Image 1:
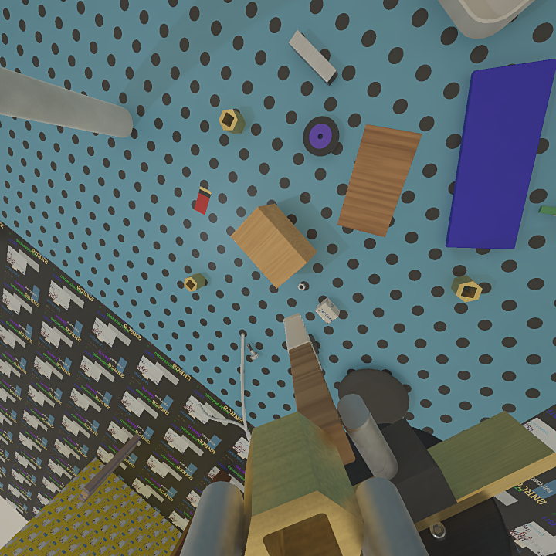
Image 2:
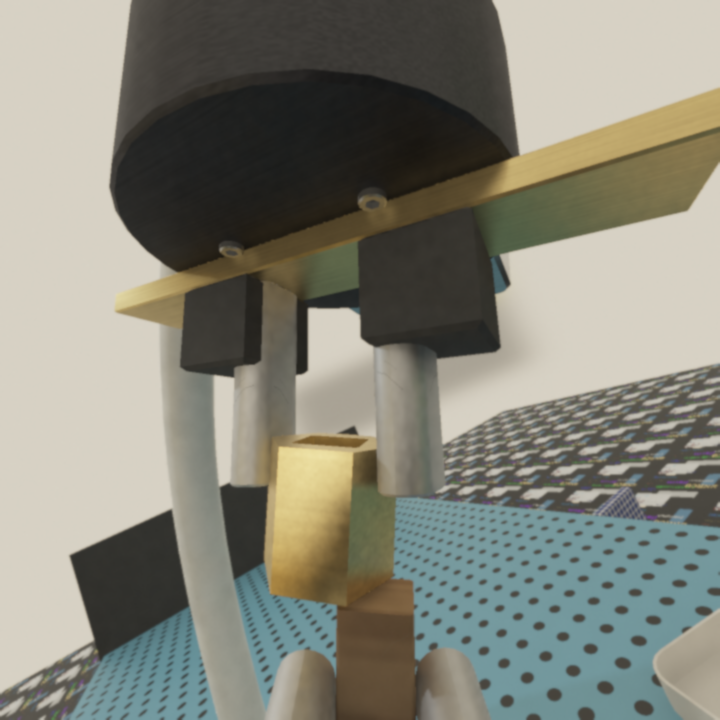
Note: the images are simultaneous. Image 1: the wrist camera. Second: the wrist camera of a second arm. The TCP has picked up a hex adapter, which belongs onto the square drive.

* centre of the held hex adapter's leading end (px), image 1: (288, 453)
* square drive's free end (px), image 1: (328, 449)
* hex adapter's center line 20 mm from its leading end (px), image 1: (300, 525)
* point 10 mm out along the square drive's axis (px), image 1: (335, 478)
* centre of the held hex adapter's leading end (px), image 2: (326, 568)
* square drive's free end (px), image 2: (377, 593)
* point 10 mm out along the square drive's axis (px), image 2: (377, 534)
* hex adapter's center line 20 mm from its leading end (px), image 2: (331, 465)
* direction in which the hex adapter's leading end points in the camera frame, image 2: [-0.04, 1.00, -0.08]
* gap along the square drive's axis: 0.002 m
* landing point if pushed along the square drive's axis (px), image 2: (326, 578)
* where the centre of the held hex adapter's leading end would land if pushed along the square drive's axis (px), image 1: (288, 448)

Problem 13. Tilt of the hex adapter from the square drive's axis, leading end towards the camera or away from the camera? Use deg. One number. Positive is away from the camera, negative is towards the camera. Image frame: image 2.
+4

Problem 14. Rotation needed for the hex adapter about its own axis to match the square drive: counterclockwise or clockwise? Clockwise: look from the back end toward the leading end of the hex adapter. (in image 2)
counterclockwise

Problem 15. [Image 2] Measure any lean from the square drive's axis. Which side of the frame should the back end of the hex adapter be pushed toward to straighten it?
Left

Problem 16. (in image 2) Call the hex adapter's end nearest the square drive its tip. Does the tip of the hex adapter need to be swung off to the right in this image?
Yes.

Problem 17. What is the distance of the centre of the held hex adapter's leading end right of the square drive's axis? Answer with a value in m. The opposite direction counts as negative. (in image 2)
-0.010

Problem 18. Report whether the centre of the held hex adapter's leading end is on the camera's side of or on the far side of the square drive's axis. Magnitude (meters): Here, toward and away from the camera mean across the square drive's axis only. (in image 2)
far side, 0.006 m

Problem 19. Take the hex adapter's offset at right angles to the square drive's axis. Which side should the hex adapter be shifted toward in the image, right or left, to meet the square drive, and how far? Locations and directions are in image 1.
Right, 11 mm

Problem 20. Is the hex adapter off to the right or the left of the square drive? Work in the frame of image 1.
It's off to the left.

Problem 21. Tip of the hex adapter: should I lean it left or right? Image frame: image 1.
Right.

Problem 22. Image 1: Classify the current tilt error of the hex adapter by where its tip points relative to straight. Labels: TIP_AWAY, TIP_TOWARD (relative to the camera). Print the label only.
TIP_TOWARD

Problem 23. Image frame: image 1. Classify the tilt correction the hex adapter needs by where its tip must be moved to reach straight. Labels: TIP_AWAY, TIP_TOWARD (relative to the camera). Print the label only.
TIP_AWAY
